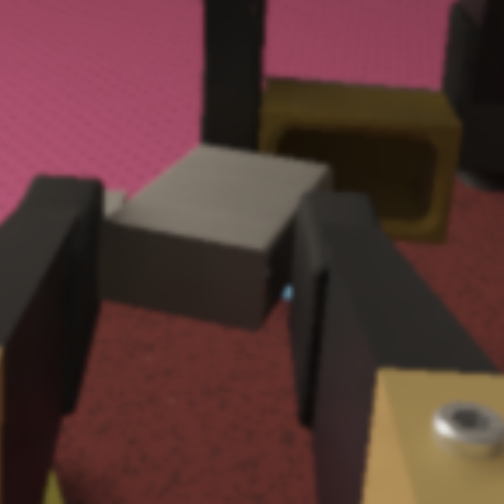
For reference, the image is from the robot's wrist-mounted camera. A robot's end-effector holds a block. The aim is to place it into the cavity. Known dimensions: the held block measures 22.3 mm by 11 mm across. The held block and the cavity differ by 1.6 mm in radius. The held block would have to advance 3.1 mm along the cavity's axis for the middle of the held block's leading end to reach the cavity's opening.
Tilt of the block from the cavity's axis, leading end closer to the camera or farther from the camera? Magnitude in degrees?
3 degrees farther

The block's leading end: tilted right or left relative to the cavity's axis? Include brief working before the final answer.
Leading end at [261, 188]
30 mm back along its center line: [195, 257]
If it were straight, that would be at [255, 268]
The difference has a component of 59.0 px left
At about 7.75 px/mm, that's 59.0 / 7.75 = 7.6 mm
Its rear end leans asin(7.6 / 30) = 15° that way, so its leading end points right
So: Right
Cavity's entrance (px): [355, 179]
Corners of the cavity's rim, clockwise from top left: [278, 129], [441, 143], [430, 227], [271, 214]
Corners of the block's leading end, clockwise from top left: [195, 144], [334, 166], [327, 234], [191, 209]
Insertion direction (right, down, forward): [0.04, -0.27, 0.96]
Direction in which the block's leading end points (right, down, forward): [0.29, -0.23, 0.93]
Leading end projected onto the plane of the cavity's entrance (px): [261, 182]
